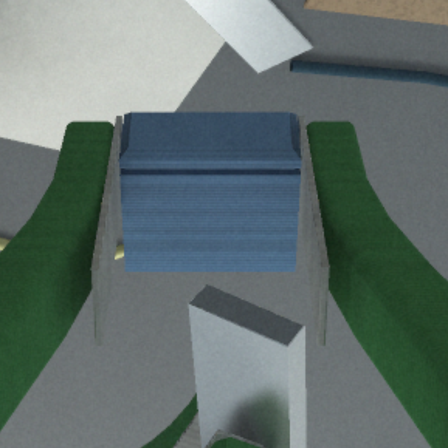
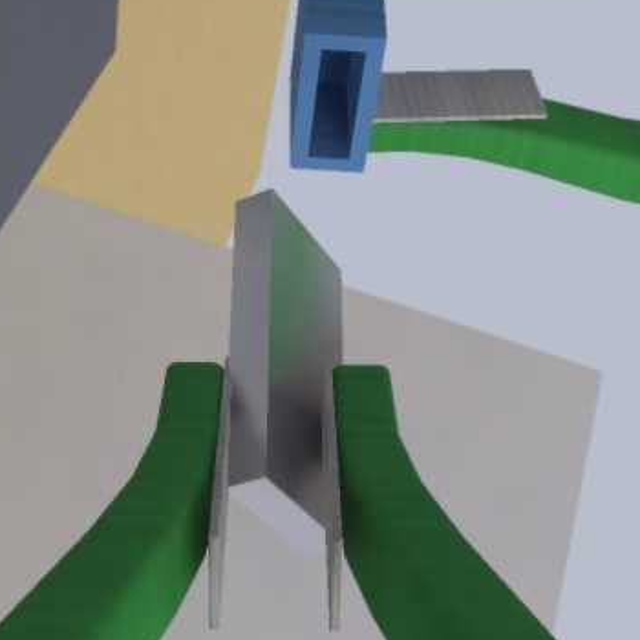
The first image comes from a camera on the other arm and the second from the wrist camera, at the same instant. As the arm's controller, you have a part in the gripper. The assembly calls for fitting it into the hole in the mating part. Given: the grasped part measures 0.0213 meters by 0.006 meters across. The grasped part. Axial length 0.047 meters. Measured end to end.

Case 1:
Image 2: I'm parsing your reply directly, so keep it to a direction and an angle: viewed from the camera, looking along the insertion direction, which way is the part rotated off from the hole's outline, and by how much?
counterclockwise 34°

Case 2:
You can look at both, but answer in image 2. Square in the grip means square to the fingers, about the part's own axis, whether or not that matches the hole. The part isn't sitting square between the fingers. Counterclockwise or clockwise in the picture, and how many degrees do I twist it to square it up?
Clockwise, 30°

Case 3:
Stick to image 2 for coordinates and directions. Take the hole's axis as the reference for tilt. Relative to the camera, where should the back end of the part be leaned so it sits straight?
Toward the camera

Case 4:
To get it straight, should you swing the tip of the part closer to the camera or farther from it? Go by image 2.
farther

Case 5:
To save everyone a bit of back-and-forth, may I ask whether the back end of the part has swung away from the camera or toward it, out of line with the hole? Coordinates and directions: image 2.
Away

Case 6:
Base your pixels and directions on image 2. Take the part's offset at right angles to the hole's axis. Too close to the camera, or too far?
Too far.

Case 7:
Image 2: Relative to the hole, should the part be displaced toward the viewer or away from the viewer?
Toward the viewer

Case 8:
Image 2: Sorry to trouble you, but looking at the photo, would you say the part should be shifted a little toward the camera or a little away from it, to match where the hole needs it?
toward

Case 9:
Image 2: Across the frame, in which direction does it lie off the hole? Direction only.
left

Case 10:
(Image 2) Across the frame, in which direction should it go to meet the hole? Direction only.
right

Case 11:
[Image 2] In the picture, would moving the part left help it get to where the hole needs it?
No
